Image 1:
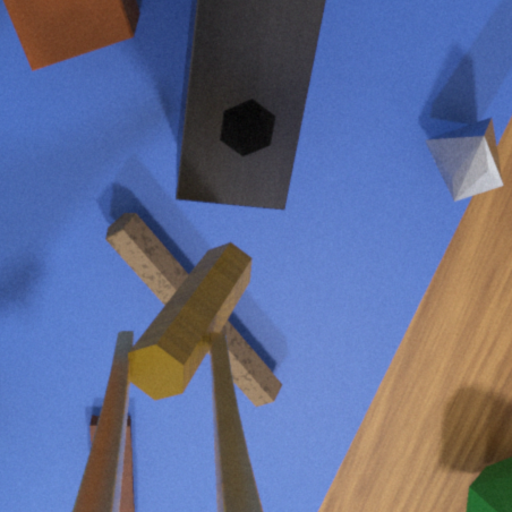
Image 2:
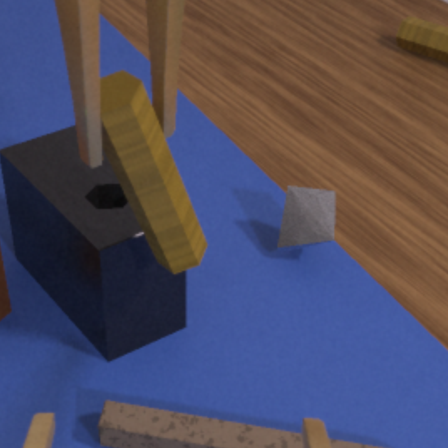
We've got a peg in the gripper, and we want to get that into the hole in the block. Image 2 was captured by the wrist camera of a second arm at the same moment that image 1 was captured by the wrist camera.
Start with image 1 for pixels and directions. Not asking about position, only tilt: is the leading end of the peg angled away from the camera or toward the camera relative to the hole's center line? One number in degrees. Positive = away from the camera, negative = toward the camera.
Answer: 7

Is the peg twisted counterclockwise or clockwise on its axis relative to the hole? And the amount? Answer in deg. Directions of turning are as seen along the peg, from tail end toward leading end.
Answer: 5 deg counterclockwise

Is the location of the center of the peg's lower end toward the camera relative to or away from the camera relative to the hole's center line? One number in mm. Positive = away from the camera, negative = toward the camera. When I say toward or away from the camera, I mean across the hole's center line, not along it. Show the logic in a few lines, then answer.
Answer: Image 1: leading end at (229, 265), hole at (247, 128)
Image 2: leading end at (182, 253), hole at (109, 196)
Let g be the gap along the axis, d the offset away from image 1's camera, and s the offset to the right in image 1
s ≈ -10.9 mm
In image 1 it looks 35.2 mm out along the axis: 0.32 g + 0.94 d + 0.09 s = 35.2
In image 2 it looks -16.6 mm out along the axis: 0.84 g - 0.38 d + 0.39 s = -16.6
Solving: g = 2.3 mm, d = 37.7 mm
Answer: 37.7

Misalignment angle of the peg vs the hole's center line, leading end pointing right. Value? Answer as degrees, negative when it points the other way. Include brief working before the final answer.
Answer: Leading end at (229, 265)
50 mm back along its center line: (166, 356)
If it were straight, that would be at (241, 373)
The difference has a component of 71.6 px left
At about 4.44 px/mm, that's 71.6 / 4.44 = 16.1 mm
Its tail end leans asin(16.1 / 50) = 19° that way, so its leading end points right
Answer: 19

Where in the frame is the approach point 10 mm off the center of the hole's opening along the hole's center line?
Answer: (250, 141)

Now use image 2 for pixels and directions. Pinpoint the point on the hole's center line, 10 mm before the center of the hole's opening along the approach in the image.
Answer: (107, 167)

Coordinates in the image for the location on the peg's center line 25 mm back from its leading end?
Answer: (154, 190)

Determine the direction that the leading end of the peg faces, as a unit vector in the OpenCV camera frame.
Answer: [0.29, 0.53, 0.79]

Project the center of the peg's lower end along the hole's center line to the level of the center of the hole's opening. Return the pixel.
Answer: (182, 260)

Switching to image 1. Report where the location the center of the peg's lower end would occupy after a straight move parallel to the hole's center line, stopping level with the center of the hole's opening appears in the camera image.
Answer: (228, 261)

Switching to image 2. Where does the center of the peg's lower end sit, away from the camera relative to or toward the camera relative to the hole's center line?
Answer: Toward
